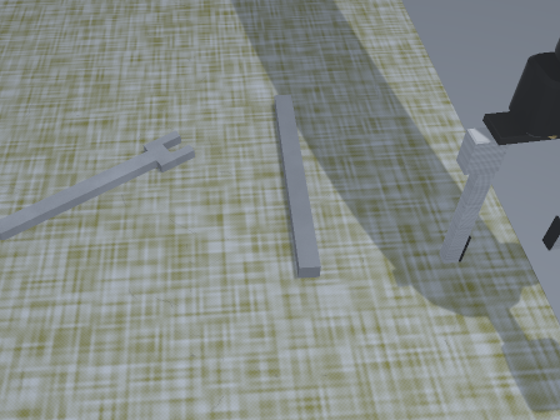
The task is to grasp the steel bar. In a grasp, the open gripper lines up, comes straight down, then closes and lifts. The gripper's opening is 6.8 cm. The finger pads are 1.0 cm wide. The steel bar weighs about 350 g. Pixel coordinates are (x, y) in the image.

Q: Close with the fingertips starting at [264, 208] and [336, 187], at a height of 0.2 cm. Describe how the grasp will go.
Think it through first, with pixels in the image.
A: Way in: clear.
The fingers overlap it by 1.1 cm from their tips.
Width at the pads: 1.9 cm
Once gripped, the pads press on it about 15° from head-on.
Weight: about 350 g
Center of mass: [294, 174], 2.4 cm horizontally from the middle of where it's gripped
That's more twist than the pads can resist.
Answer: It swings in the fingers, since they grip too far from its center of mass.
